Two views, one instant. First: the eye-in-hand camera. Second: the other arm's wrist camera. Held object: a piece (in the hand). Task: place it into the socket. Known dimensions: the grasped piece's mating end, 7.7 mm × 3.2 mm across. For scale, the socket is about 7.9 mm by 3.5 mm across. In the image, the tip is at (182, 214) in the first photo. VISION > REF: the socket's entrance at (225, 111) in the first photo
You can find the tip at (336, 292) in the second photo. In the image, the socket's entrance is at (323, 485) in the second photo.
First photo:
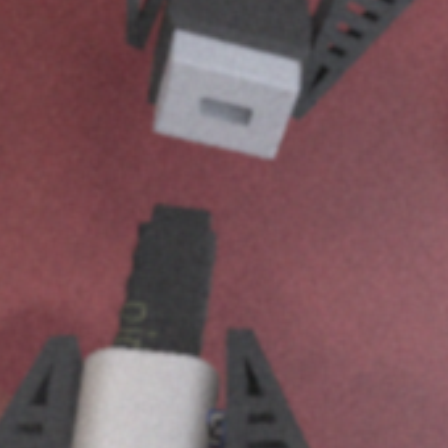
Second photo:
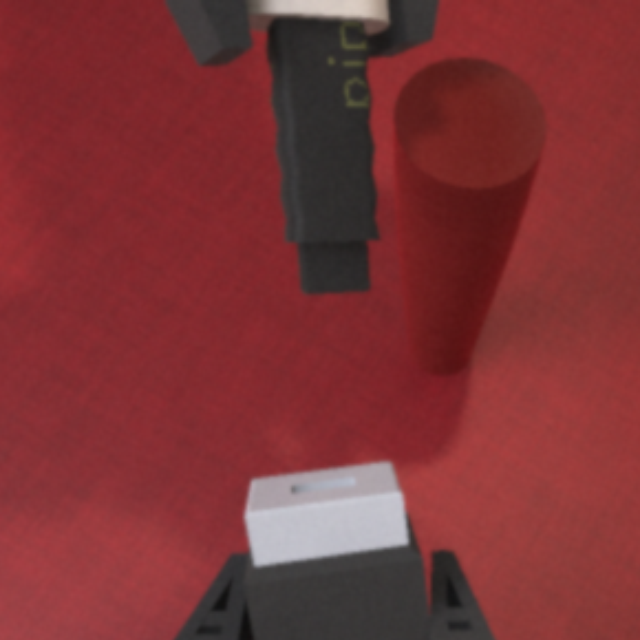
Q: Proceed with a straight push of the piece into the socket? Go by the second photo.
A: No. Tilt the piece's rear end 3° left, pivoting on its tip. Twist it 10° clockwise, as seen from its rear end. Move the piece 4.8 mm left. Then guide it straight in.
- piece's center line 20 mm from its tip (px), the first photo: (161, 331)
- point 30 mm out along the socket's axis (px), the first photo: (216, 260)
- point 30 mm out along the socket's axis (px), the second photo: (284, 232)
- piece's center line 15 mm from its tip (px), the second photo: (325, 151)
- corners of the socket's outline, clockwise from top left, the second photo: (291, 485), (354, 477), (355, 485), (290, 493)
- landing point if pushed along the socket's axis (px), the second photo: (361, 480)
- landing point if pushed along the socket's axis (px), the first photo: (192, 104)
